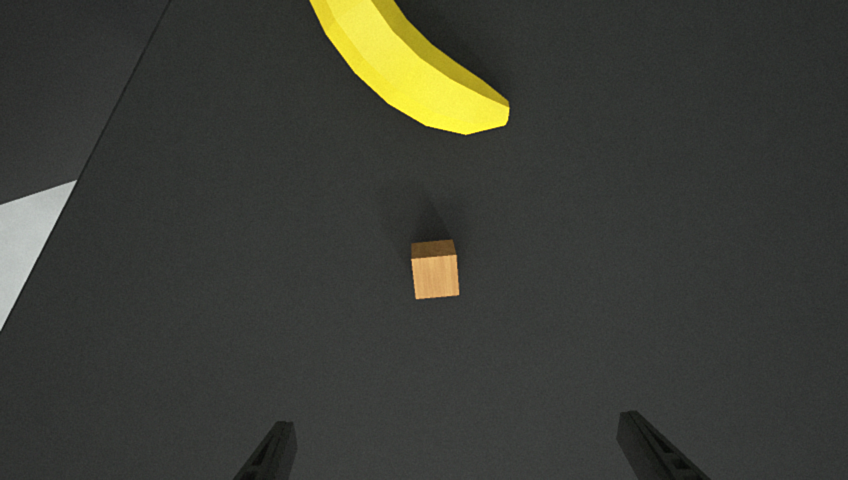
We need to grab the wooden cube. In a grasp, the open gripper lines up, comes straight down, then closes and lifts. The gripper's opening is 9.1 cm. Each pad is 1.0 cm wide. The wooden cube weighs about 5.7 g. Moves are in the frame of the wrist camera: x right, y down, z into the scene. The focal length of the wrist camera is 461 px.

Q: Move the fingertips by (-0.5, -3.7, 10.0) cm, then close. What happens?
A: It's held firmly, and lifts cleanly.

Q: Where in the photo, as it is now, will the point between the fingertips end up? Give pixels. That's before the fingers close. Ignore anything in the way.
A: (433, 272)

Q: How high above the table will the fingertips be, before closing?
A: 1.2 cm
